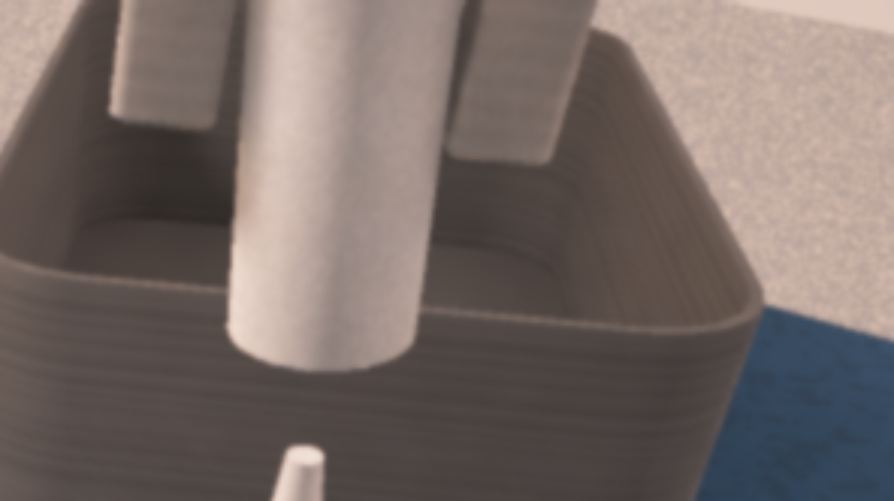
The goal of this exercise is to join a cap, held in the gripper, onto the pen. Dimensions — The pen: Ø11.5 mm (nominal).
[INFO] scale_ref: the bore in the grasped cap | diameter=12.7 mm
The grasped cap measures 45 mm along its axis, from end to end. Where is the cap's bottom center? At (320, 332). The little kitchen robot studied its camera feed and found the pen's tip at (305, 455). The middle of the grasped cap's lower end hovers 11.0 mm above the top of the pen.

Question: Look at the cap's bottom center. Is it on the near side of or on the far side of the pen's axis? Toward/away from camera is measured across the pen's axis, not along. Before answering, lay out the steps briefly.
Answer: Bottom at (320, 332), pen at (305, 455)
Gap along the axis ≈ 11.0 mm
Pushed straight on, it lands at (302, 440)
Its miss has a component of 14.3 px to the far side
Scale that way ≈ 4.98 px/mm
Offset = 14.3 / 4.98 = 2.9 mm
Final answer: far side
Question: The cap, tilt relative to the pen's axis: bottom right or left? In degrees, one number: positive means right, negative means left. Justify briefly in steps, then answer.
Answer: Bottom at (320, 332)
20 mm back along its center line: (343, 103)
If it were straight, that would be at (359, 103)
The difference has a component of 15.9 px left
At about 12.28 px/mm, that's 15.9 / 12.28 = 1.3 mm
Its upper end leans asin(1.3 / 20) = 4° that way, so its bottom points right
Final answer: 4
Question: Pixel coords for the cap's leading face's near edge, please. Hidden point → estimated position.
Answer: (313, 372)
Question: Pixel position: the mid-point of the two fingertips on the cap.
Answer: (325, 128)
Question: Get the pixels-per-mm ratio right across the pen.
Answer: 10.7
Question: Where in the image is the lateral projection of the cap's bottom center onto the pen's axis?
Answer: (324, 346)
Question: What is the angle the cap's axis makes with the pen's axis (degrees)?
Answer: 4
